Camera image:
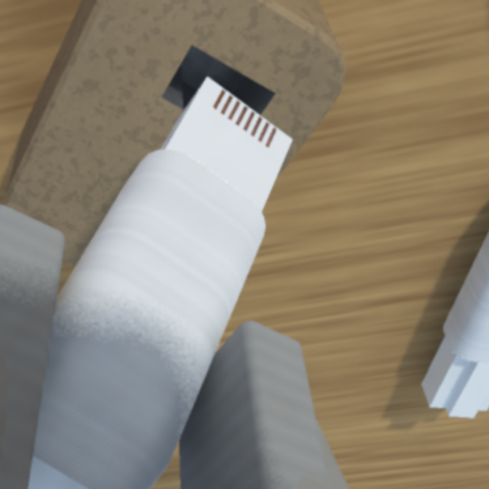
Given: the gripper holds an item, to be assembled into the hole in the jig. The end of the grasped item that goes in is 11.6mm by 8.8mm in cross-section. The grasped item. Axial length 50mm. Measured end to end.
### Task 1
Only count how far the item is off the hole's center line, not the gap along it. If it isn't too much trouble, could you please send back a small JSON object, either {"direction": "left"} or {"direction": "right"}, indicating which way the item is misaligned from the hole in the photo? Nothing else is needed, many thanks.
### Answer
{"direction": "right"}

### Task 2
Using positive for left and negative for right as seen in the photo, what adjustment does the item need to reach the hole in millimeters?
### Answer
+1 mm

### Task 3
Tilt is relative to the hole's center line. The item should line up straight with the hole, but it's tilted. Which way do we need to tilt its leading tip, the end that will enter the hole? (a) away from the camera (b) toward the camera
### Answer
a

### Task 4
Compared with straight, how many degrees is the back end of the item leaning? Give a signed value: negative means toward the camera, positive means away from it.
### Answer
+4.1°

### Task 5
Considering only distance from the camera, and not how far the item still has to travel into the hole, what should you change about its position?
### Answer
Move it farther from the camera

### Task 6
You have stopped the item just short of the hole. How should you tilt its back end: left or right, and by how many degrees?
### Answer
Right, 21.5°

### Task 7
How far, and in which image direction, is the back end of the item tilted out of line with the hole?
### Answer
21.5° to the left
